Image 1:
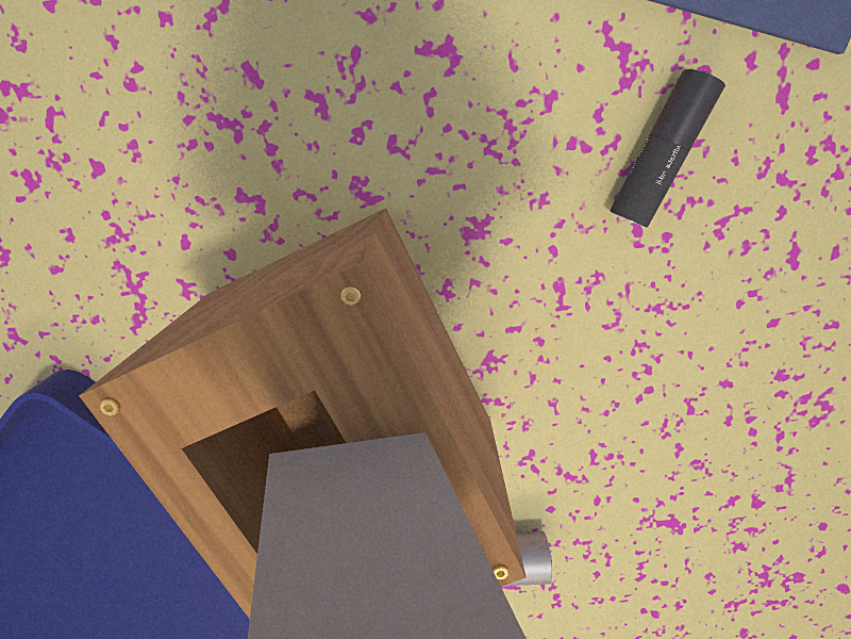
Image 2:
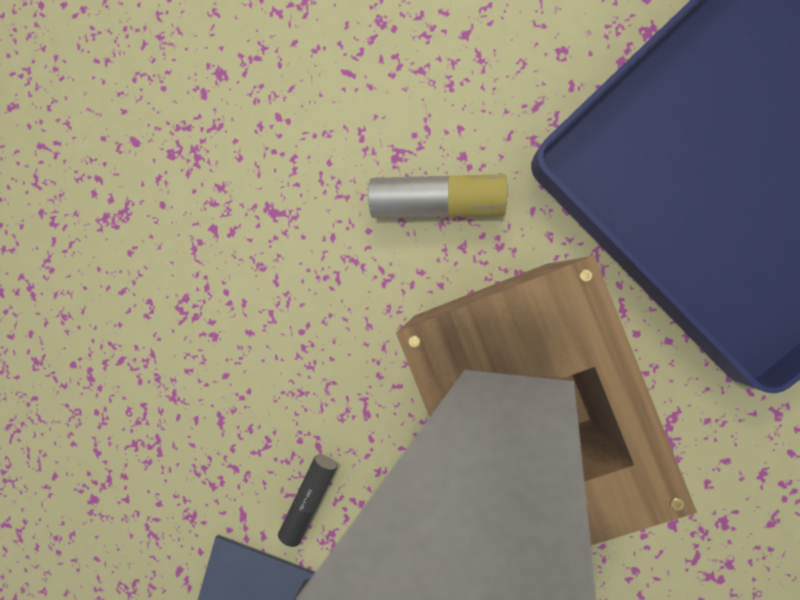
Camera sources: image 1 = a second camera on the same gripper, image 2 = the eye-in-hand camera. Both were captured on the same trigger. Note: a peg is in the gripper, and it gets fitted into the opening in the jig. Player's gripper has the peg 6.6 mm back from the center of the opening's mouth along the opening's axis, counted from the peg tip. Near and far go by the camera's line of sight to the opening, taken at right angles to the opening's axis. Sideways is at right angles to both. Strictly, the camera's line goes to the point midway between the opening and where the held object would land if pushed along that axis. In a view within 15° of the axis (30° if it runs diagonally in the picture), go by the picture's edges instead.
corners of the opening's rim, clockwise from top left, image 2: (494, 402), (594, 366), (634, 465), (532, 498)
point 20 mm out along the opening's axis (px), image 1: (263, 535)
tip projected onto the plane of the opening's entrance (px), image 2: (512, 418)
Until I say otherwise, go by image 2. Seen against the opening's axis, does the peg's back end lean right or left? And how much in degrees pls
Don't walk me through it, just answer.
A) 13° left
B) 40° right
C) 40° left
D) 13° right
A
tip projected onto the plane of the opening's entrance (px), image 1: (357, 490)
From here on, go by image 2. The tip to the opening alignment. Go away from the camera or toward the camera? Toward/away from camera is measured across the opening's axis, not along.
away
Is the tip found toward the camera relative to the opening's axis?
yes
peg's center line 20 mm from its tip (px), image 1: (363, 563)
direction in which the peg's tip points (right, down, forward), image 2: [0.33, -0.12, 0.94]
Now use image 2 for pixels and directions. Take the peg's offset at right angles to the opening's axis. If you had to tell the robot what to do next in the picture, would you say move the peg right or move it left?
I'd say move it right.
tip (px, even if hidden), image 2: (515, 424)
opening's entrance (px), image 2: (563, 433)
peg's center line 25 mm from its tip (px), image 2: (507, 456)
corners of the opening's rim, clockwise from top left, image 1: (181, 448), (314, 390), (385, 508), (260, 558)
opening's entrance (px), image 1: (285, 479)
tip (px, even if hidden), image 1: (354, 508)
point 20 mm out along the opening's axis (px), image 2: (578, 454)
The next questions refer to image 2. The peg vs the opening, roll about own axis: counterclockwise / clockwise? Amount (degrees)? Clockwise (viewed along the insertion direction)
24° clockwise
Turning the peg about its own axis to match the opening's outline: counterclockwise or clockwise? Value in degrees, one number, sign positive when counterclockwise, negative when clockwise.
+24
